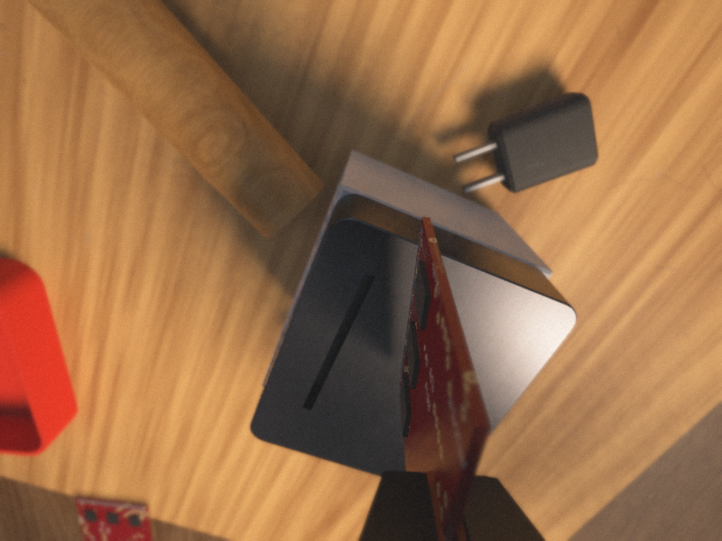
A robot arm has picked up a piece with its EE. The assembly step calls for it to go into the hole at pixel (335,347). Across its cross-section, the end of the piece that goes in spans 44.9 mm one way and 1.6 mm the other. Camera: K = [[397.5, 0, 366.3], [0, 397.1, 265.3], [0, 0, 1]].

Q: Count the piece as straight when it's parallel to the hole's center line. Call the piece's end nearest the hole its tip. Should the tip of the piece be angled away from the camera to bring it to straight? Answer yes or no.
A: yes
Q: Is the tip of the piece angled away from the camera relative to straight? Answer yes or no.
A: no
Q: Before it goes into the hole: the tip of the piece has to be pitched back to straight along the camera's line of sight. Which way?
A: Away from the lens
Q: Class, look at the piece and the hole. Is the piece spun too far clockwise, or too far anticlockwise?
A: anticlockwise
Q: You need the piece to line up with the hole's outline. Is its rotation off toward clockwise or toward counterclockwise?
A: It's off toward counterclockwise.
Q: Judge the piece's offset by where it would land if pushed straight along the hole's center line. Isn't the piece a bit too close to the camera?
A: Yes
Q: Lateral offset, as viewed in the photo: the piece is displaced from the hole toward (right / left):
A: Right
